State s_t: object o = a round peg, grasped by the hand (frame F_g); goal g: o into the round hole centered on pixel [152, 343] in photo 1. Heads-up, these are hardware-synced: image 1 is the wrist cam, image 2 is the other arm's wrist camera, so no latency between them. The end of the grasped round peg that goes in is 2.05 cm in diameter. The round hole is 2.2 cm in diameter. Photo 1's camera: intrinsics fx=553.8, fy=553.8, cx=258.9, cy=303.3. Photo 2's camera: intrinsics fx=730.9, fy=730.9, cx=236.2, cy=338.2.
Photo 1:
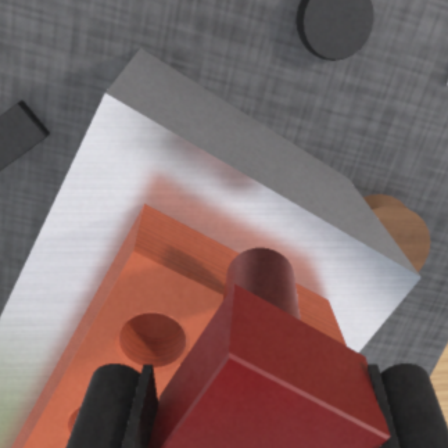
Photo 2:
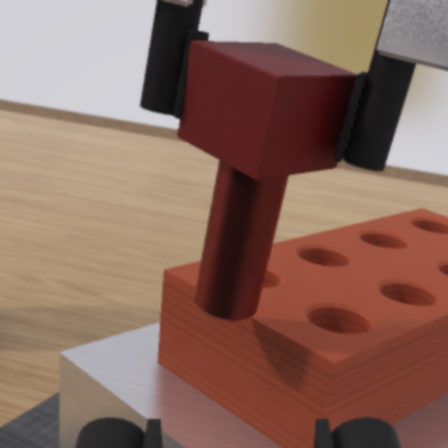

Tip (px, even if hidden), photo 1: (260, 276)
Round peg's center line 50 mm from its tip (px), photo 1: (260, 372)
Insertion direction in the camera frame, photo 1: [-0.09, -0.51, 0.86]
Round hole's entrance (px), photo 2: (339, 317)
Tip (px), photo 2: (224, 308)
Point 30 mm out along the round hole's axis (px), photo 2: (355, 235)
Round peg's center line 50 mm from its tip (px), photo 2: (256, 156)
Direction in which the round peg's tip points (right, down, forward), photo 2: [-0.19, 0.83, 0.52]
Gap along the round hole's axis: 7.5 mm
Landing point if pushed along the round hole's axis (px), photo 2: (222, 329)
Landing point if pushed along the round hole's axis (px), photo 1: (257, 265)

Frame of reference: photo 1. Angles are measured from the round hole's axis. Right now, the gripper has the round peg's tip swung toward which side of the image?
Right

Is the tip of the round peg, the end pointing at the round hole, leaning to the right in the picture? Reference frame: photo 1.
Yes

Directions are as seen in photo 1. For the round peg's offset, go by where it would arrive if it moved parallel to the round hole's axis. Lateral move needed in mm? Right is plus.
-34.0 mm

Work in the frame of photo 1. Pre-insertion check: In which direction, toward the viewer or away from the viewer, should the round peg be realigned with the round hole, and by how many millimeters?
Away from the viewer, 28.4 mm

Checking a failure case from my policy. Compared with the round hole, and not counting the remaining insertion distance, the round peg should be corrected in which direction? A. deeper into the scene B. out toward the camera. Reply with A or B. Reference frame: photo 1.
A

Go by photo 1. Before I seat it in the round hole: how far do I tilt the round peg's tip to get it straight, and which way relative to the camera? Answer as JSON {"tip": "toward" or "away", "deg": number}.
{"tip": "toward", "deg": 3}

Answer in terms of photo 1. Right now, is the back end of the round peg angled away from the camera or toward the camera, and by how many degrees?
Toward the camera, 3 degrees

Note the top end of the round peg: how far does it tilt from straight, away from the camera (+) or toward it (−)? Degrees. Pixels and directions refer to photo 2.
-4°

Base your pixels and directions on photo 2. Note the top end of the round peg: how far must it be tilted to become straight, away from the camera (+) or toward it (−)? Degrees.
4°
